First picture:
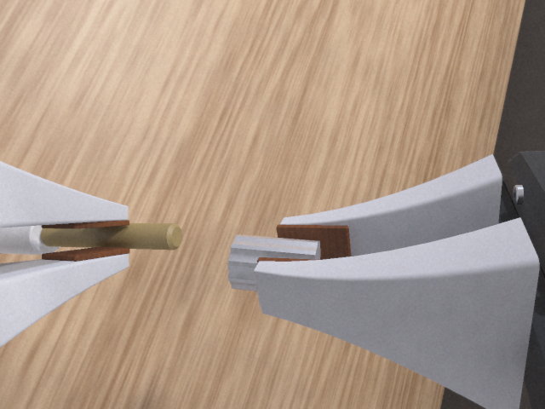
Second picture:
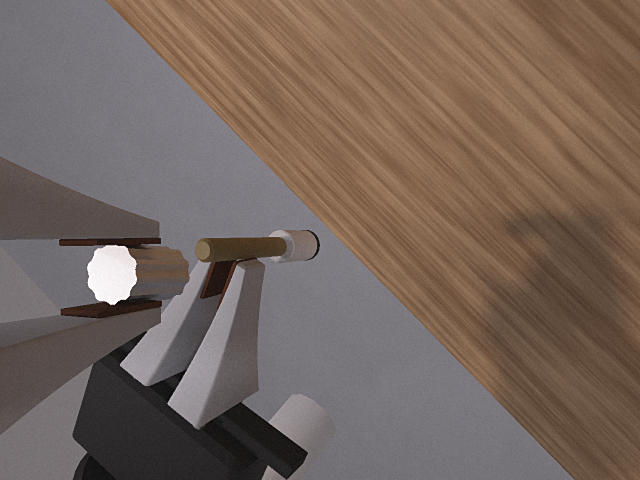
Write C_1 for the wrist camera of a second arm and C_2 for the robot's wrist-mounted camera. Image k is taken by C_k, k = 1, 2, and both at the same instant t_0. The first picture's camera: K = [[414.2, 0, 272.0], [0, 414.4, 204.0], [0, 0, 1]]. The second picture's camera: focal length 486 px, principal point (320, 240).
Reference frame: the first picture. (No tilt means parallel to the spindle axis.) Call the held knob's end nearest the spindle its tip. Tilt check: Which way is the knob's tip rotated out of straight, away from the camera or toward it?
The tip is rotated 7° toward the camera.
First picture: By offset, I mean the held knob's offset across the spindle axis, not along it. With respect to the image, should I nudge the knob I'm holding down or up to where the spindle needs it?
up
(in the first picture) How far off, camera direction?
2.7 mm too close to the camera.
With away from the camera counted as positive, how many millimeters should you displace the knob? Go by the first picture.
2.7 mm
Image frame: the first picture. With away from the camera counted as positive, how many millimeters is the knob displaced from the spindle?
-2.7 mm
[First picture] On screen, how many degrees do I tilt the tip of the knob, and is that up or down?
3°, down
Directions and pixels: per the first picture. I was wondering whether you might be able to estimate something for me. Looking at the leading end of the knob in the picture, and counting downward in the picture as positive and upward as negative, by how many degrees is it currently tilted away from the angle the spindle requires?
-3°
